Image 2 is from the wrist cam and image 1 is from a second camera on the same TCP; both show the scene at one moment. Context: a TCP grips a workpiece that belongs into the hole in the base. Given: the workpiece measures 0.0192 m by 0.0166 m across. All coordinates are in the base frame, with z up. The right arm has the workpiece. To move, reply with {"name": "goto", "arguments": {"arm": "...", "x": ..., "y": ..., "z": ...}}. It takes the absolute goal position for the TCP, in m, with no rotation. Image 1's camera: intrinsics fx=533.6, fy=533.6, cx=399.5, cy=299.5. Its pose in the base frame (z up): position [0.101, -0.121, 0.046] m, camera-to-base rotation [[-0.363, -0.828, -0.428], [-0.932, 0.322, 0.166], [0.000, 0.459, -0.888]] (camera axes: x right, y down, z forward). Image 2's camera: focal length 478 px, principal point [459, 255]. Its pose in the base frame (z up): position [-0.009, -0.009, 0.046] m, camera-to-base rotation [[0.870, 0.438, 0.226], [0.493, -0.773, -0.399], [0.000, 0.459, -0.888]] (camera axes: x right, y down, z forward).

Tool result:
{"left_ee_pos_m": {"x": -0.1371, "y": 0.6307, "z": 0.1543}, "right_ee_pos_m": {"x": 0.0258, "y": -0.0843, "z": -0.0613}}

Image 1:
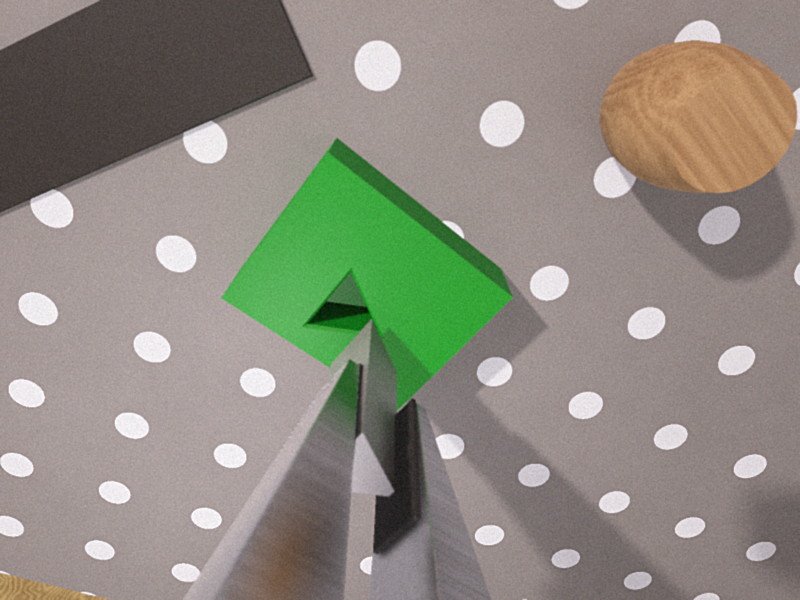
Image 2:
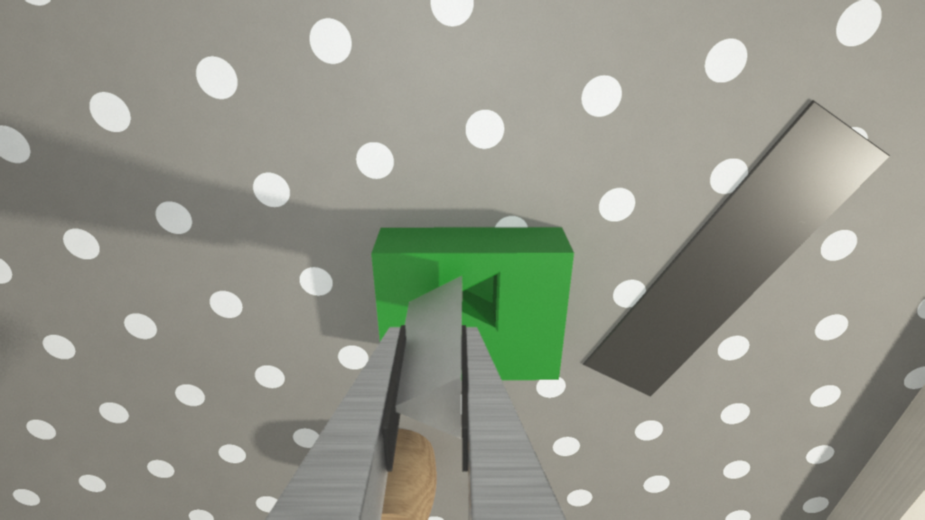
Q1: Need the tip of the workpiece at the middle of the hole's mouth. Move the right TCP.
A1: {"name": "goto", "arguments": {"arm": "right", "x": 0.0372, "y": -0.0824, "z": -0.0669}}
